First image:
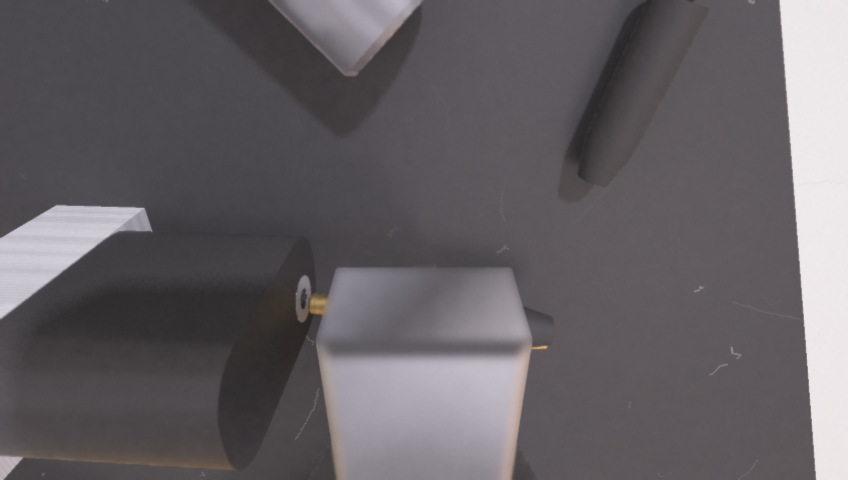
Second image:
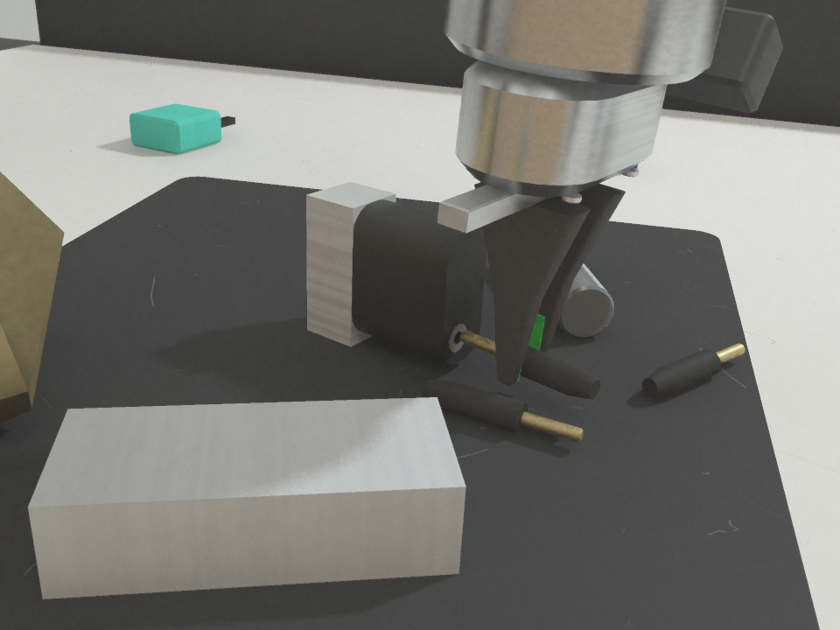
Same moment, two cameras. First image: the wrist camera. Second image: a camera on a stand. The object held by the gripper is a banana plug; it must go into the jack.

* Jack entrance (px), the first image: [303, 298]
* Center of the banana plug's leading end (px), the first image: [309, 302]
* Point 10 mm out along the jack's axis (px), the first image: [352, 300]
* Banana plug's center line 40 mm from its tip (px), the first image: [507, 325]
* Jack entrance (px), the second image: [457, 337]
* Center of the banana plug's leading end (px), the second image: [462, 335]
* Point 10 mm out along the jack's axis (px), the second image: [484, 347]
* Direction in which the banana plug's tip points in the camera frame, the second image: [-0.74, -0.30, 0.60]
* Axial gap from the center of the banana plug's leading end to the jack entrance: 1.7 mm
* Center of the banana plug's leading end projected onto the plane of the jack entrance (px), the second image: [458, 333]
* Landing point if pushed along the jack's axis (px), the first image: [301, 302]

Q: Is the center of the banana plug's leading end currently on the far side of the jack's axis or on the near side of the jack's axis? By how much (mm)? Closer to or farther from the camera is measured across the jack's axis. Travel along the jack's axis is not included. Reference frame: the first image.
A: Near side, 1.1 mm

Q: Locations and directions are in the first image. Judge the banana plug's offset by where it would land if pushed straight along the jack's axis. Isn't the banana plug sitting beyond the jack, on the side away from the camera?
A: No

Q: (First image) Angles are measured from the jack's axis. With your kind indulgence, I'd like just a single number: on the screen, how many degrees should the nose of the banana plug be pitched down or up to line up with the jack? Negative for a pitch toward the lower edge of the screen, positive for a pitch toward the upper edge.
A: -4°

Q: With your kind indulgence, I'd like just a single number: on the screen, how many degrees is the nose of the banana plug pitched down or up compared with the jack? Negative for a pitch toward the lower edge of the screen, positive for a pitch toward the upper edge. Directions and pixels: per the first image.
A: +4°

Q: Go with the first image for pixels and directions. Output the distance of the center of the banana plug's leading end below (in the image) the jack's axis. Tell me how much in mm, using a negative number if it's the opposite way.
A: 0.8

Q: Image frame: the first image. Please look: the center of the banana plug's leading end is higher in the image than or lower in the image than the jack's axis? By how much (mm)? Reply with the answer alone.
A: Lower, 0.8 mm

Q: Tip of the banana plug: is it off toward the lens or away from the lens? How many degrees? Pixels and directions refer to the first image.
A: Toward the lens, 3°

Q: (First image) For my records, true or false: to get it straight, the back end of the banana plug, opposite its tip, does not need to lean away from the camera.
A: True
